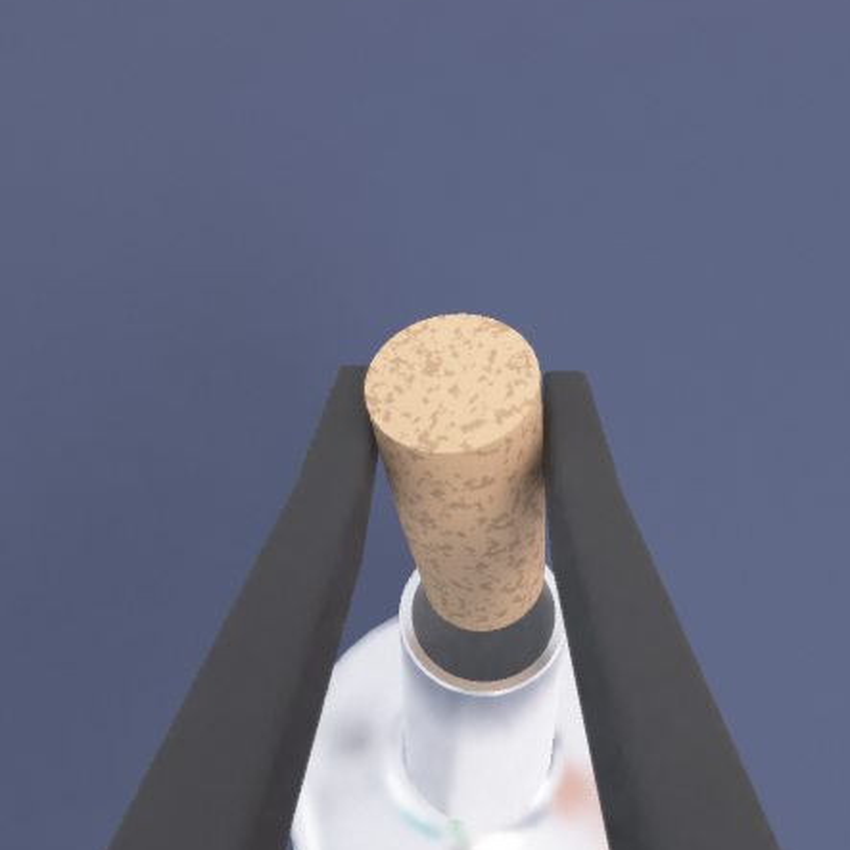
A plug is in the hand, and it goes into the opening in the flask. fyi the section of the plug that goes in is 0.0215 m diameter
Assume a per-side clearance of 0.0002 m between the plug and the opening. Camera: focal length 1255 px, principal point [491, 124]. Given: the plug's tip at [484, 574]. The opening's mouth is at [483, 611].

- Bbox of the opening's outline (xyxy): [412, 546, 555, 681]
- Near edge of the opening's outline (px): [480, 681]
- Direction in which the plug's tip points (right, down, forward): [0.09, 0.78, 0.62]
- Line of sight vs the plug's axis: 32°
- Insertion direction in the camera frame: [-0.02, 0.76, 0.65]
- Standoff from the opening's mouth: 4.5 mm
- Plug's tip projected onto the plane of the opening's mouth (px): [483, 589]

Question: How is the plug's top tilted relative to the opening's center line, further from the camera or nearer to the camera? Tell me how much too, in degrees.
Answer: 1° further

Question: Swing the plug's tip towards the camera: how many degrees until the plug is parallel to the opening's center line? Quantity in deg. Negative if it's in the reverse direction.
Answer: -1

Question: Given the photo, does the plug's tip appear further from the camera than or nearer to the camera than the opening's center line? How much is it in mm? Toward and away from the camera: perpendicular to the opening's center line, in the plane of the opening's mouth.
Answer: 3.5 mm further

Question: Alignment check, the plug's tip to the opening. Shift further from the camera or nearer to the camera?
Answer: Nearer

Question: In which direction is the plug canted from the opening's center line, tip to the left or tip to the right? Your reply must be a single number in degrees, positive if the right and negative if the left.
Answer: 6

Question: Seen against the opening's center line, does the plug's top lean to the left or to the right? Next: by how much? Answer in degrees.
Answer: 6° left
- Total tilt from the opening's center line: 7°
